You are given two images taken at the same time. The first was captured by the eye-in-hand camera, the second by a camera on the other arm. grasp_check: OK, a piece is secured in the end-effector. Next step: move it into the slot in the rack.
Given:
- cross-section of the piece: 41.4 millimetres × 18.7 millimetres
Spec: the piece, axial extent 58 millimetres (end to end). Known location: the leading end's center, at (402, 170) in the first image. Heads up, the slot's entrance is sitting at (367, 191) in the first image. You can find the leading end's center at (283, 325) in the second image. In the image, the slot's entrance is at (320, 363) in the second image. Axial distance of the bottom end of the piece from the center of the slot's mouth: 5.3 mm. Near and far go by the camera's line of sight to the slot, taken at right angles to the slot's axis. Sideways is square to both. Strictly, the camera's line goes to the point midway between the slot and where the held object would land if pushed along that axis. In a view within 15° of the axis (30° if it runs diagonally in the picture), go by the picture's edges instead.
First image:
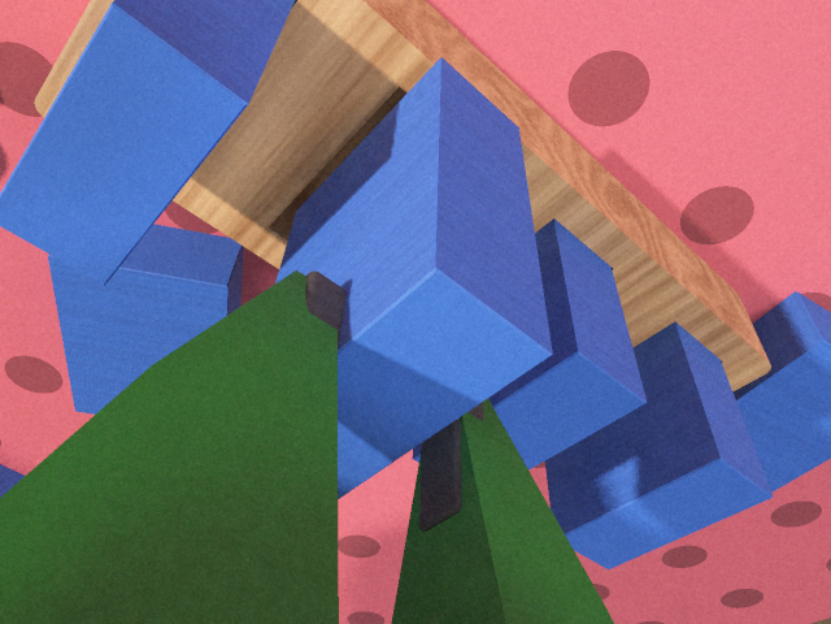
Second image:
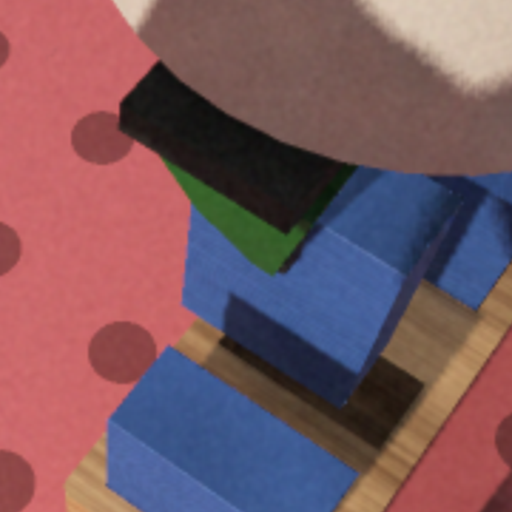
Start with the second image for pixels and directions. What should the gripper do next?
Shift the piece 10.6 mm to the right and 2.8 mm toward the viewer. Then push it straight in.
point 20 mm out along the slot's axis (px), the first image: (357, 253)
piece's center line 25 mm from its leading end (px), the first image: (394, 250)
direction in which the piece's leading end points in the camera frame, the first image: [0.04, -0.66, 0.75]
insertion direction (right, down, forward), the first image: [0.03, -0.67, 0.74]
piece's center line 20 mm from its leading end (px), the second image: (296, 281)
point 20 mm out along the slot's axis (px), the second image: (339, 322)
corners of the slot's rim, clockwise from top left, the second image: (266, 281), (425, 383), (379, 450), (217, 343)
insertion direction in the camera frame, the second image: [0.00, 0.36, 0.93]
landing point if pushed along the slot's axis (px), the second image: (279, 336)
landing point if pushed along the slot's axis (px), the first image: (403, 155)
